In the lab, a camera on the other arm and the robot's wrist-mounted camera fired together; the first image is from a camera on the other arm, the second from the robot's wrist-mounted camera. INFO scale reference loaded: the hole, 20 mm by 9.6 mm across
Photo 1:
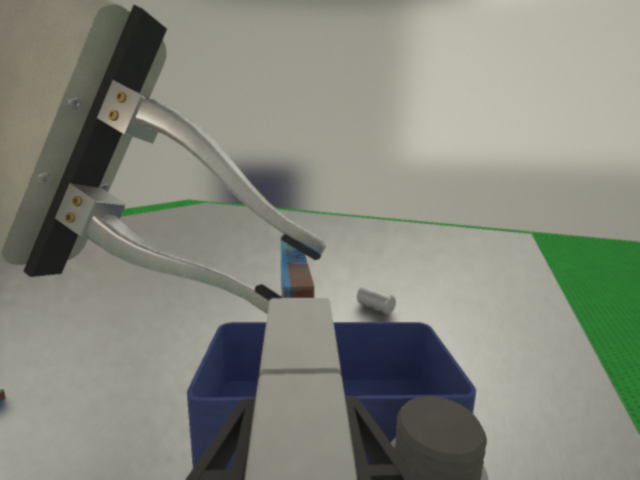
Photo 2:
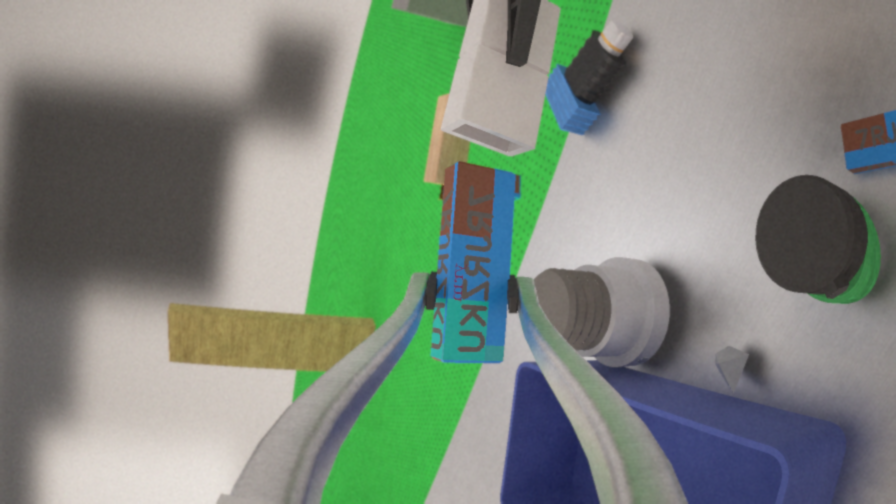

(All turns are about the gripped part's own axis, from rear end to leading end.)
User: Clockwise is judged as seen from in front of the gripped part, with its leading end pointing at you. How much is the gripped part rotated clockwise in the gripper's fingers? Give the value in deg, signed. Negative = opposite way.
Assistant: -27

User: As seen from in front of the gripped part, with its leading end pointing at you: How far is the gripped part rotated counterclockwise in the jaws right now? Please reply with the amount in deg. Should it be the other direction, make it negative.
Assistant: +27

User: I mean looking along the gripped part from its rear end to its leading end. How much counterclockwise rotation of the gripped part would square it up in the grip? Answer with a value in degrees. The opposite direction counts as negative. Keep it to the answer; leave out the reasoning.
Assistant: +27
